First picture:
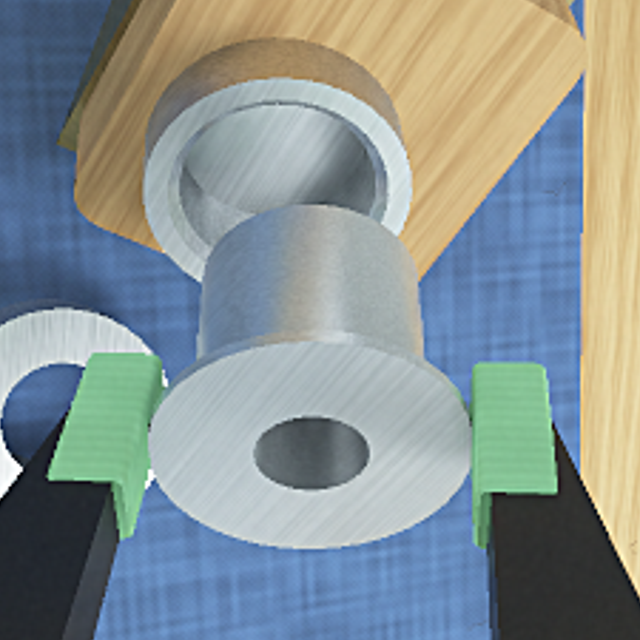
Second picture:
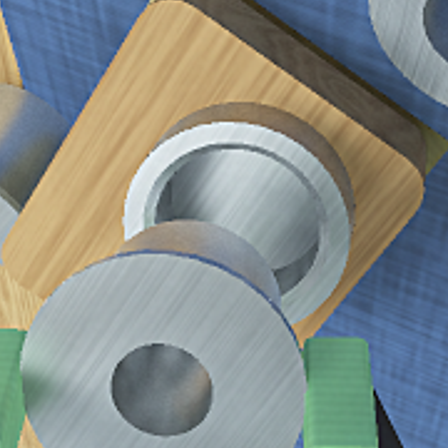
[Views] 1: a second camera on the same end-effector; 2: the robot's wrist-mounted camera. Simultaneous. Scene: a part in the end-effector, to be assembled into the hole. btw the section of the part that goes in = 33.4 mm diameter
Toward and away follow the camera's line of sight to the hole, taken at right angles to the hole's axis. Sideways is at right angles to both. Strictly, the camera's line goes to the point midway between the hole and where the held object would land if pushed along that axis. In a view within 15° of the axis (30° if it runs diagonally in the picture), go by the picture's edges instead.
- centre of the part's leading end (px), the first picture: (310, 287)
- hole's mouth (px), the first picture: (279, 197)
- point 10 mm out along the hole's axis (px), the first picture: (282, 232)
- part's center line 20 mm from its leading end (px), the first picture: (311, 383)
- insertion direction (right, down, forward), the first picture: [-0.11, -0.69, 0.71]
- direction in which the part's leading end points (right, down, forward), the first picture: [-0.04, -0.75, 0.66]
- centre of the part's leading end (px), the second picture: (189, 308)
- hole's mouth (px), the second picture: (235, 233)
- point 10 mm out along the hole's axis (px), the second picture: (226, 254)
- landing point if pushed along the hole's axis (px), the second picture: (218, 245)
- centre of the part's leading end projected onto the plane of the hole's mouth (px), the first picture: (298, 182)
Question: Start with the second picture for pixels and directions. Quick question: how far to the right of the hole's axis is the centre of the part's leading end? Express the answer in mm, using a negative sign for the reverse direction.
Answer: -2
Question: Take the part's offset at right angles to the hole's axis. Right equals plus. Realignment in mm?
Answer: 2 mm
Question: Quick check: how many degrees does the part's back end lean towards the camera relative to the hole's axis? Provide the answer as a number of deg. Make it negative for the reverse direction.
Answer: 6
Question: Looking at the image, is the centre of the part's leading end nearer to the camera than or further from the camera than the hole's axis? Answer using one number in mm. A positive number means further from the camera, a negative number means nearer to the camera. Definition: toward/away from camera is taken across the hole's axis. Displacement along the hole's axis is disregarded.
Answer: 4
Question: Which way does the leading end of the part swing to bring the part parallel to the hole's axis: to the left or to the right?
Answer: right
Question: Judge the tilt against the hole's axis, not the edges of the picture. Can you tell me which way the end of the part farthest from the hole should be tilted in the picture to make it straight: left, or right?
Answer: Left
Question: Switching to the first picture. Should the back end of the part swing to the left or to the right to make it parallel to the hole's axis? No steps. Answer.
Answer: right
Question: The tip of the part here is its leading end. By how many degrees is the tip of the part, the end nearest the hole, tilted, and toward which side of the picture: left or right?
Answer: 4° to the right
